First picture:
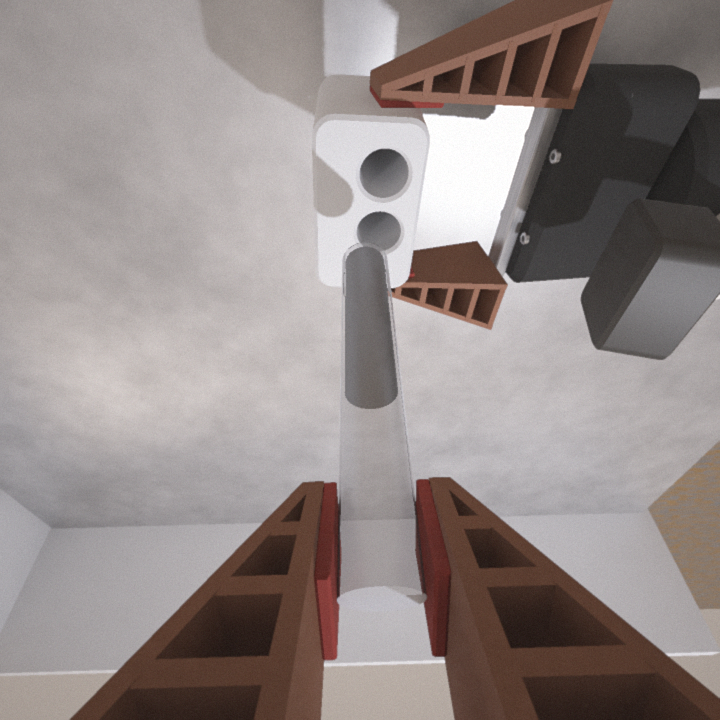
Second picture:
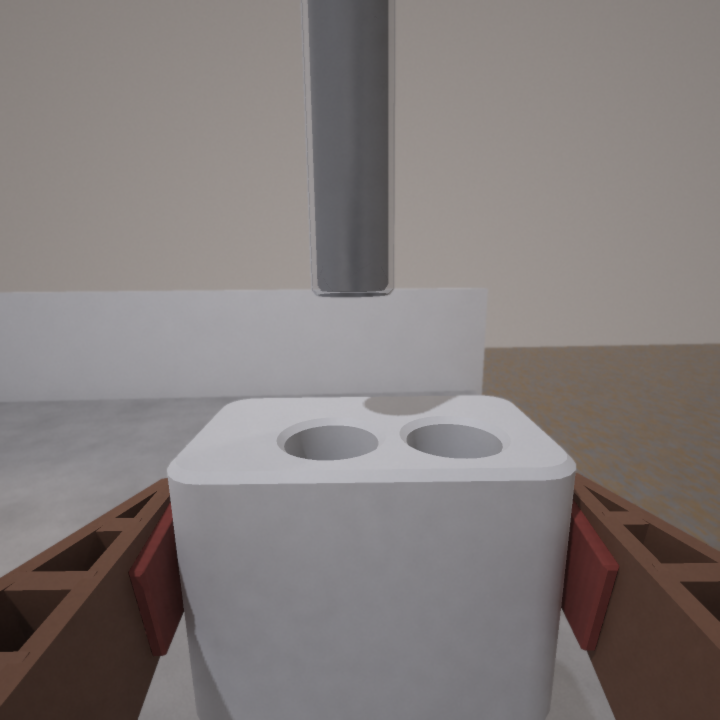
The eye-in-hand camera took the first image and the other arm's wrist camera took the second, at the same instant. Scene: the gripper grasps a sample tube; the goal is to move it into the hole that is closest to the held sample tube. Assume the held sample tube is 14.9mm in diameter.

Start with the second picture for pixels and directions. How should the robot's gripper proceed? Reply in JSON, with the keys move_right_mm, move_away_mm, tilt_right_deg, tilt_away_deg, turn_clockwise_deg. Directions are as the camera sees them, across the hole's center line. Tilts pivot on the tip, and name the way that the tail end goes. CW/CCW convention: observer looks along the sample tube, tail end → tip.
{"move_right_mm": -4.4, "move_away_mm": -6.1, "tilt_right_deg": 0, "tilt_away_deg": 0, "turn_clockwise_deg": 0}
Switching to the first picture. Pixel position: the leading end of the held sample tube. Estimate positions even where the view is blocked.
[364, 260]
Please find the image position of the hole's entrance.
[378, 233]
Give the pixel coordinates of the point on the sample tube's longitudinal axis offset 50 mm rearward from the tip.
[370, 375]
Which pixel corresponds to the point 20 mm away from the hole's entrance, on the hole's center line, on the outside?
[382, 264]
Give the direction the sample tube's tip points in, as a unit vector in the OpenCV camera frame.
[-0.02, -0.72, 0.69]
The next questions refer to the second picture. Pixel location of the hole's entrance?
[331, 436]
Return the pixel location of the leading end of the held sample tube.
[353, 294]
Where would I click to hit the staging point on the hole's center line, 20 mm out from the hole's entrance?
[328, 324]
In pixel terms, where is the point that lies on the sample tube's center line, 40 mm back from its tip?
[348, 41]
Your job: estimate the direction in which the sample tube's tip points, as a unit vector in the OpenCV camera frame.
[0.01, 0.98, 0.22]
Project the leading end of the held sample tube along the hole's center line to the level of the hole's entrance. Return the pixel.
[355, 423]
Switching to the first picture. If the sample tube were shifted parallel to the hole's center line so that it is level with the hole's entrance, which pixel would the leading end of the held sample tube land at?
[362, 223]
